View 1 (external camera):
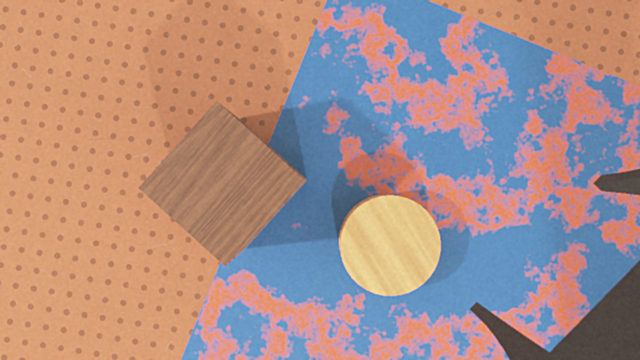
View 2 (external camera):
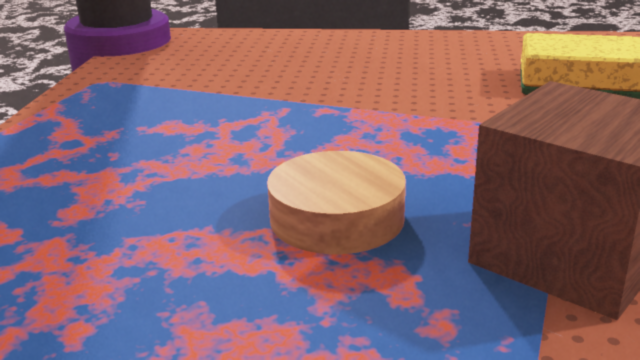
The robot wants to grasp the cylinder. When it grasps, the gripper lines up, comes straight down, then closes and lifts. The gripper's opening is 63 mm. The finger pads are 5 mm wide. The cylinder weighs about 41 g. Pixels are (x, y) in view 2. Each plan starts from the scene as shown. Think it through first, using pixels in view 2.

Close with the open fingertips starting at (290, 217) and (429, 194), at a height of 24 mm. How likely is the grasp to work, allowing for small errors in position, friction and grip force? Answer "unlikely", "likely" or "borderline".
Way in: clear.
Between the pads: nothing. They close 3 mm short of it.
Answer: unlikely

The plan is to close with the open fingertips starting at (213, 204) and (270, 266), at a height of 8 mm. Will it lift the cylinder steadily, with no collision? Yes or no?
Way in: clear.
Between the pads: nothing. They close 16 mm to the side of it.
Answer: No
